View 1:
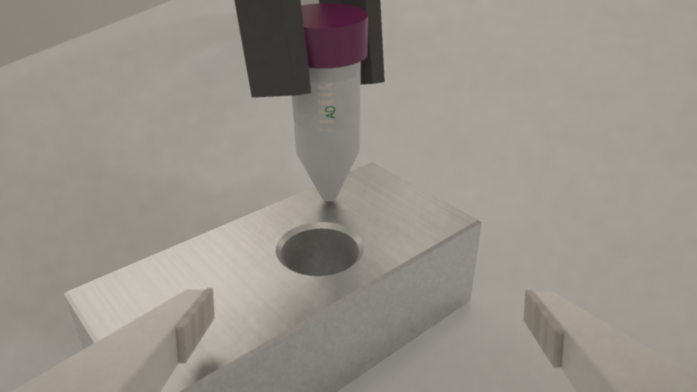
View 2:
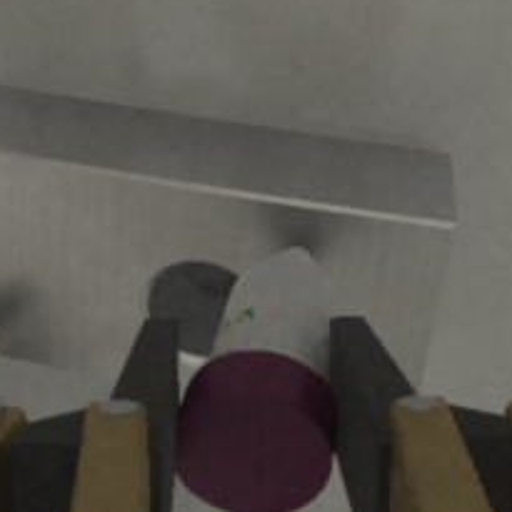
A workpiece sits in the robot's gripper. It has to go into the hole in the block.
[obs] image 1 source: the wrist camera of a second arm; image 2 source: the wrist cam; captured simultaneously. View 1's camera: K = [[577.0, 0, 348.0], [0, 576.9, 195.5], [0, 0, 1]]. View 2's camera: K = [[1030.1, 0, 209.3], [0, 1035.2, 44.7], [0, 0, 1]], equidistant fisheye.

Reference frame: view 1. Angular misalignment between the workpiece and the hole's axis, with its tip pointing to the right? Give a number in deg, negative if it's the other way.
0
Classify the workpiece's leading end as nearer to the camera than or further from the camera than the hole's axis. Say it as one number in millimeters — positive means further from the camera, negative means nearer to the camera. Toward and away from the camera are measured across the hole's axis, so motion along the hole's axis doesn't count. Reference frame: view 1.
24.8
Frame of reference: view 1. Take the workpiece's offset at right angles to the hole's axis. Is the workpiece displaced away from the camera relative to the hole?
Yes
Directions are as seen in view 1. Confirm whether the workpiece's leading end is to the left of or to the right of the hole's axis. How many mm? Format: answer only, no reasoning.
Right, 3.3 mm
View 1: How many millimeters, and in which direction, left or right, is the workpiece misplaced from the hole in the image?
3.3 mm, right
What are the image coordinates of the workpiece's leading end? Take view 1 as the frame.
(329, 197)
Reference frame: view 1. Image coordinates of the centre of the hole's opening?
(319, 247)
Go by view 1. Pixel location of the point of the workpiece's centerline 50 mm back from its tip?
(324, 47)
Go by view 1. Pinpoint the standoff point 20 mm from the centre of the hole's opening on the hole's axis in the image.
(317, 188)
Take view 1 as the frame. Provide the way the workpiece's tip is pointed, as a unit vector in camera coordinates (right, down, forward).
[0.01, 0.84, 0.55]
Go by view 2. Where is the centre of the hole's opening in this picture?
(200, 315)
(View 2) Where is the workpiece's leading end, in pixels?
(296, 257)
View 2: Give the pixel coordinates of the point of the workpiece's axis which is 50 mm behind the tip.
(258, 420)
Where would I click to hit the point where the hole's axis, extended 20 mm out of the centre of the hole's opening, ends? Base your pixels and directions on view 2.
(180, 372)
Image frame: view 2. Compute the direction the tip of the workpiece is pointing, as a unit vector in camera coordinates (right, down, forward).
[0.19, -0.31, 0.93]
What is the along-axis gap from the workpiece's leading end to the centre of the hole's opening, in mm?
1.4 mm
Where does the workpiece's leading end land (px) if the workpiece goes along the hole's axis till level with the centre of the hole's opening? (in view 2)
(297, 254)
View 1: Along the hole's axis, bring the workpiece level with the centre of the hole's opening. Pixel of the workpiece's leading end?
(329, 200)
